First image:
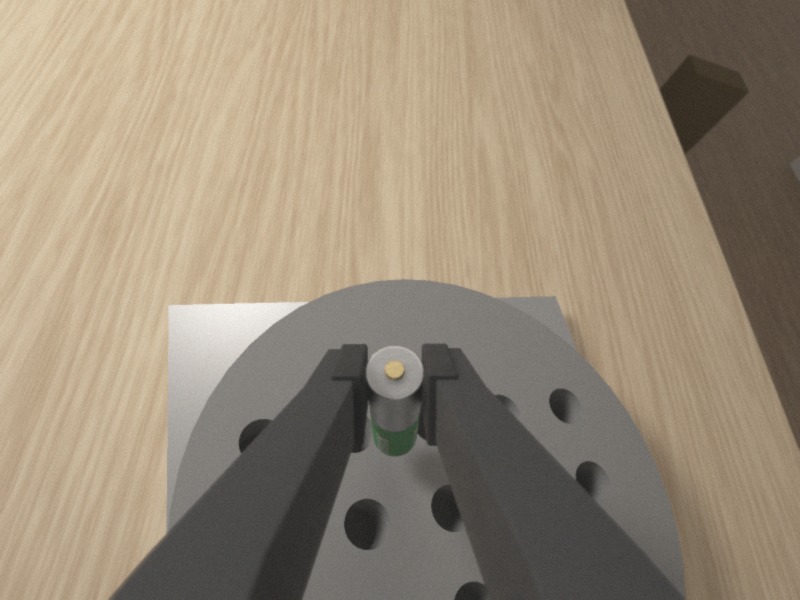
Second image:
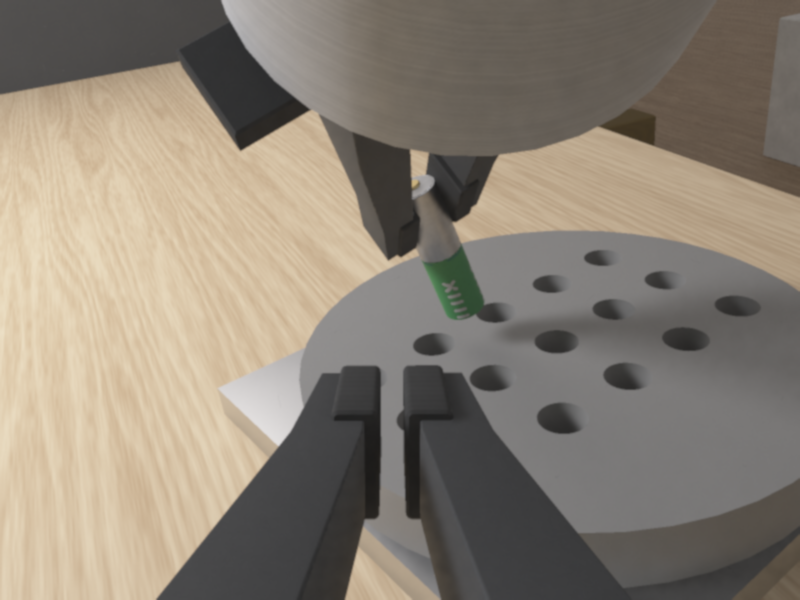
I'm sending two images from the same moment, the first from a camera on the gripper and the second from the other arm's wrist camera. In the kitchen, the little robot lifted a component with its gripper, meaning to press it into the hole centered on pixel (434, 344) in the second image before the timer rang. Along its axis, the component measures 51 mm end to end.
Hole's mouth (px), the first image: (352, 431)
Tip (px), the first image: (395, 434)
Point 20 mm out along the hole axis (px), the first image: (367, 412)
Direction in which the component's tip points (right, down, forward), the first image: [-0.01, 0.53, 0.85]
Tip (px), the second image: (465, 306)
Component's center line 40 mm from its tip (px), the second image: (424, 213)
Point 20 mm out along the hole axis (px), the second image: (429, 294)
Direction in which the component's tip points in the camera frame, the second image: [0.37, 0.75, 0.55]
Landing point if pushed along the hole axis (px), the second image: (467, 339)
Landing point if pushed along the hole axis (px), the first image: (383, 446)
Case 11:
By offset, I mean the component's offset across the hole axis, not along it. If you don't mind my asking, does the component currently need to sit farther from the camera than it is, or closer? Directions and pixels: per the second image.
closer
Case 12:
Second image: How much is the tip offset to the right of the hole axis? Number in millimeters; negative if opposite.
+12.0
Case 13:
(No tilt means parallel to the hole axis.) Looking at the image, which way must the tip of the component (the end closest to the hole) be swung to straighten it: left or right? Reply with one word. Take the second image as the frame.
left
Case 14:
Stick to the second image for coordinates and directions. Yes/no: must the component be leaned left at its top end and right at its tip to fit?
no
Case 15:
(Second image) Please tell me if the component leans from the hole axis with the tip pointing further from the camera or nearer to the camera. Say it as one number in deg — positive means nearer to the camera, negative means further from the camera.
-7.5
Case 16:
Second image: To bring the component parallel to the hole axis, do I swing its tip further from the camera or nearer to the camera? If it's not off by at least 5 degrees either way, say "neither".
Nearer
